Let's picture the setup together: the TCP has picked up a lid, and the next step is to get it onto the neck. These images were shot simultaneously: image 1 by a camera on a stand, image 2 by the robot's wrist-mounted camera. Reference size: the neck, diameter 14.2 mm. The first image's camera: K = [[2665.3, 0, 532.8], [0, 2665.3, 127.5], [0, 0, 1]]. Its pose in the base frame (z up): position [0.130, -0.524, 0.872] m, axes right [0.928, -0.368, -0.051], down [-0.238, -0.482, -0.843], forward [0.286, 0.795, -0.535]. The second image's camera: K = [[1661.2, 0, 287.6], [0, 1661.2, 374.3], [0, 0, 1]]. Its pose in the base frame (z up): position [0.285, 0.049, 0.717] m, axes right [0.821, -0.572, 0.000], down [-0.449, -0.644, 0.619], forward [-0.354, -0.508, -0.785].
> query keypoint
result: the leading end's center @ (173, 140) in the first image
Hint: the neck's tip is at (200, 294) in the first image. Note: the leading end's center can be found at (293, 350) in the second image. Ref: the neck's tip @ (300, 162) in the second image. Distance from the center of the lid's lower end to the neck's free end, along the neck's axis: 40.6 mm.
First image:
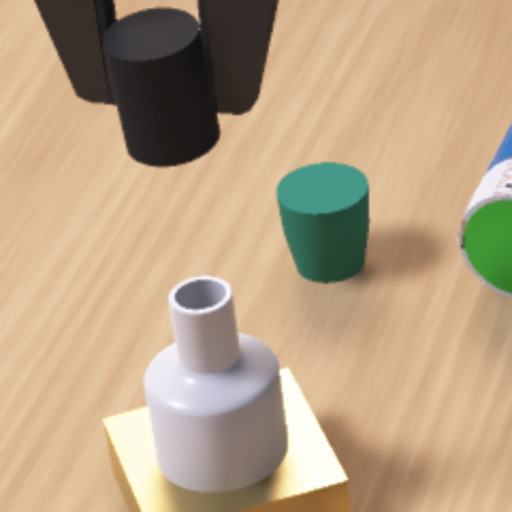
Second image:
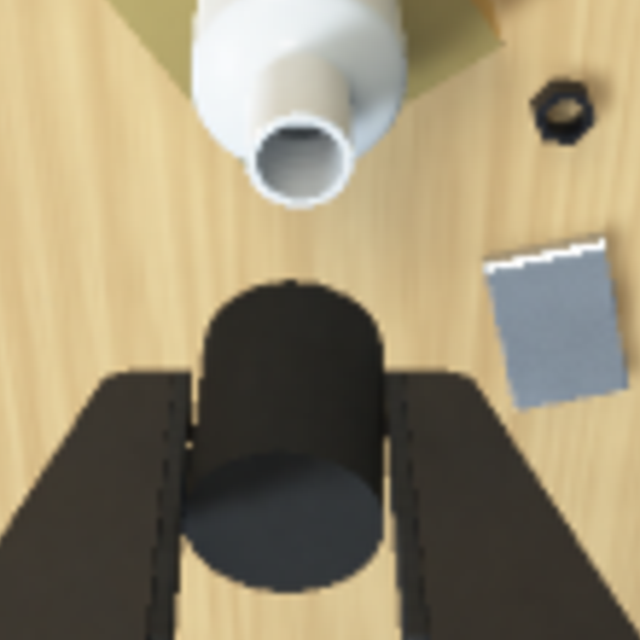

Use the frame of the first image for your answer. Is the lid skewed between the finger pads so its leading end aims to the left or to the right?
right
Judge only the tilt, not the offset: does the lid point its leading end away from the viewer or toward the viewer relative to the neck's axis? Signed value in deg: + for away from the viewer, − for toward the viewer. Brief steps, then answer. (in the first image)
If it were straight, the lid would be seen about 58° from end-on
It's seen about 57° from end-on
Its tail end leans 58 - 57 = 1° toward the viewer, so its leading end points away from the viewer
Answer: 1
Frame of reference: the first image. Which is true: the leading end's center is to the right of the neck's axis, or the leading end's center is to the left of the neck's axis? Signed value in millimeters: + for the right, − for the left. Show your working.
Leading end at (173, 140), neck at (200, 294)
Gap along the axis ≈ 40.6 mm
Pushed straight on, it lands at (196, 294)
Its miss has a component of 4.0 px to the left
Scale that way ≈ 4.55 px/mm
Offset = 4.0 / 4.55 = 0.9 mm
Answer: -0.9
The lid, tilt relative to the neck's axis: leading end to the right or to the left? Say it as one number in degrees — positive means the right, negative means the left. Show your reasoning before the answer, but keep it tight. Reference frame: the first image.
Leading end at (173, 140)
20 mm back along its center line: (156, 62)
If it were straight, that would be at (161, 60)
The difference has a component of 5.4 px to the left
At about 4.82 px/mm, that's 5.4 / 4.82 = 1.1 mm
Its tail end leans asin(1.1 / 20) = 3° that way, so its leading end points to the right
Answer: 3
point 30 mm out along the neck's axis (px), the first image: (183, 181)
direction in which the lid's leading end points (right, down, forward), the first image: [0.10, 0.82, 0.57]
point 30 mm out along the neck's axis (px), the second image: (301, 295)
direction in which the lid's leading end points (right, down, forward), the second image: [0.04, -0.66, 0.75]
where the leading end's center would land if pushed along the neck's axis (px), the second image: (292, 162)
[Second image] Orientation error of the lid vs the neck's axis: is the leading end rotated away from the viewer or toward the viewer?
toward
